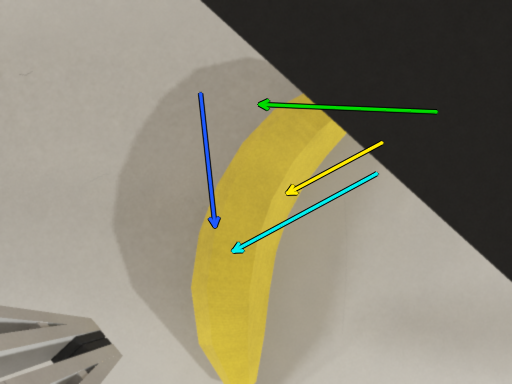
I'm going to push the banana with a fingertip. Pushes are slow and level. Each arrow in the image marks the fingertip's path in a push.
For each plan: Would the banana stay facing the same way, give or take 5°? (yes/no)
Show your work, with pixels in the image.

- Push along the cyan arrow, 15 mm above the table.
Center of mass: [265, 206]
Path: [376, 173] to [233, 251]
Looking along the push, its line passes 11 mm left of the center of mass.
Pushing on the left turns it clockwise.
Answer: no
